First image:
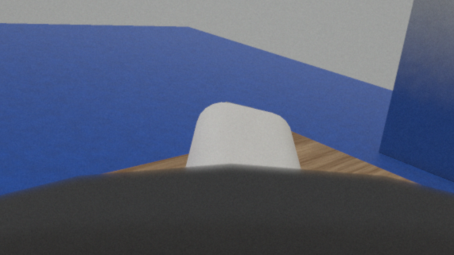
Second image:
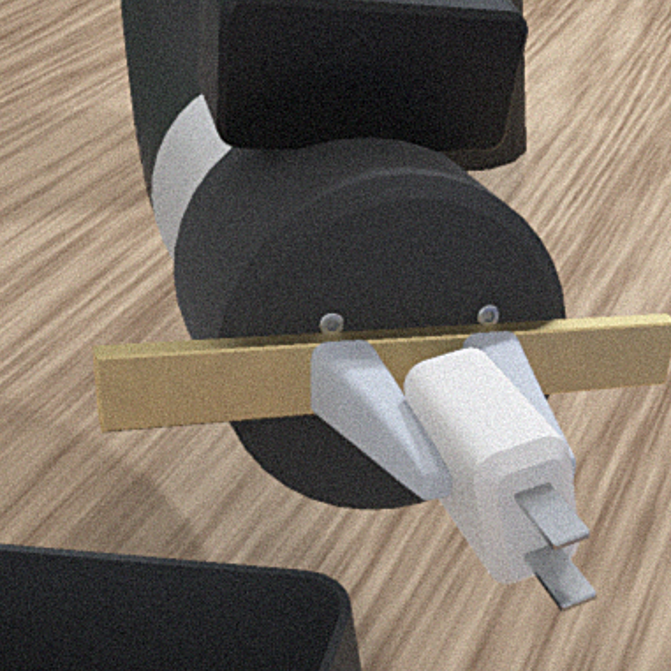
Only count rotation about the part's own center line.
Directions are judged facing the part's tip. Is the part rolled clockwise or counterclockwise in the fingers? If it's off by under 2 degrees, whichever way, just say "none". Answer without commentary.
Counterclockwise
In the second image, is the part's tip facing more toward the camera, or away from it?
Toward
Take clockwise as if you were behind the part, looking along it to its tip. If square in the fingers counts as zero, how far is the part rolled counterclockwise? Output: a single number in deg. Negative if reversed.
-13.9
